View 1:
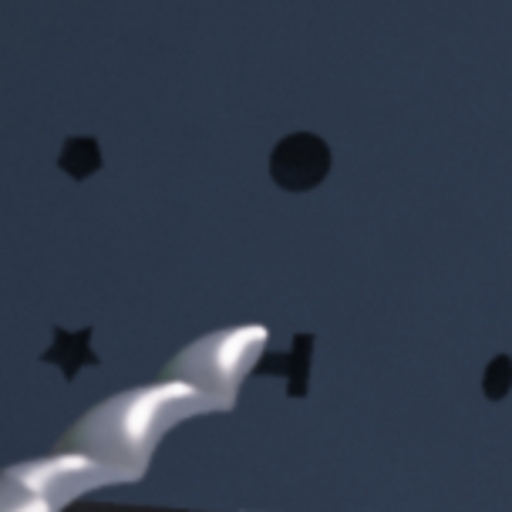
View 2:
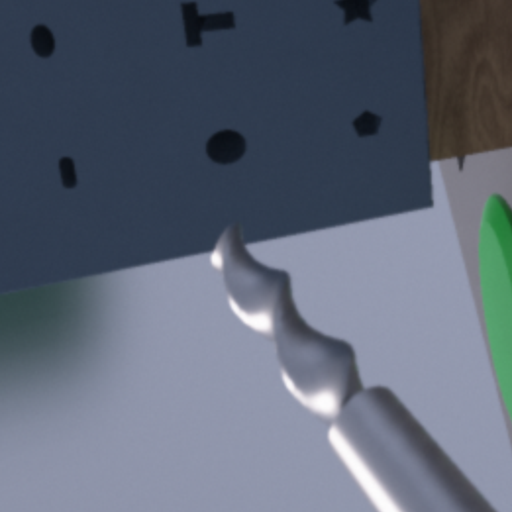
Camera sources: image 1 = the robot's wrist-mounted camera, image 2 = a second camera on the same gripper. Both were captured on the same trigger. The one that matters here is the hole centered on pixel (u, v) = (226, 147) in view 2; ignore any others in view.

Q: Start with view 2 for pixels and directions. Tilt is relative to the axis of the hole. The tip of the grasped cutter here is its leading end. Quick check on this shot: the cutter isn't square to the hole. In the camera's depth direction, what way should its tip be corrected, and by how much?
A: Toward the camera, 7.7°
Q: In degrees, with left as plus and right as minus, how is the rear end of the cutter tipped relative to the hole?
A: -20.6°
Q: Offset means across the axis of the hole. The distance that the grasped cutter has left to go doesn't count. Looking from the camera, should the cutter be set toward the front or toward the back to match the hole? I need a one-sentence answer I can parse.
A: It should be set toward the back.
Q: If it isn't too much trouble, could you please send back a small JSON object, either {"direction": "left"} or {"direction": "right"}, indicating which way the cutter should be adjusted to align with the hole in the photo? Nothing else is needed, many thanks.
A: {"direction": "left"}
